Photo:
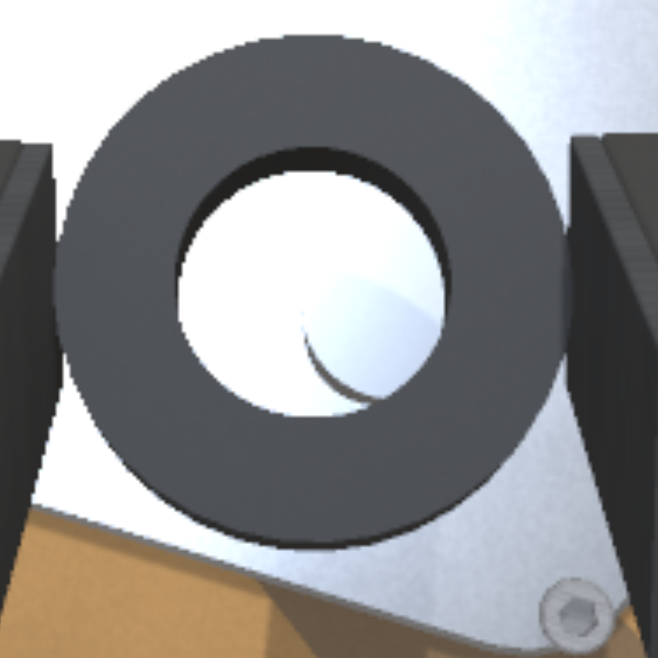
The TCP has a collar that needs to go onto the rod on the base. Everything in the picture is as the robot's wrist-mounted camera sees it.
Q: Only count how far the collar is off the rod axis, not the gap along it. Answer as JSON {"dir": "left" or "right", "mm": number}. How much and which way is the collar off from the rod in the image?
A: {"dir": "left", "mm": 6.3}
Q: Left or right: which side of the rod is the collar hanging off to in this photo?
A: left
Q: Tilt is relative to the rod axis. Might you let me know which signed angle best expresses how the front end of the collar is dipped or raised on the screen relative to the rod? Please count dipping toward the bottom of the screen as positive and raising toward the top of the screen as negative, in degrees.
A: +8°
